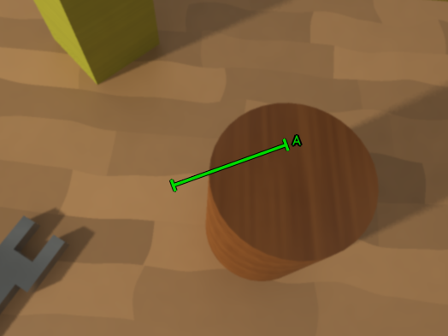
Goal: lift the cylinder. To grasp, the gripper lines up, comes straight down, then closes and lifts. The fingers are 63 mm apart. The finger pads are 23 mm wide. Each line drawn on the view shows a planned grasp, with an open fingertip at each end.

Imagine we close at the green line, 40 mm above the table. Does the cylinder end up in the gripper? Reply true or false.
false
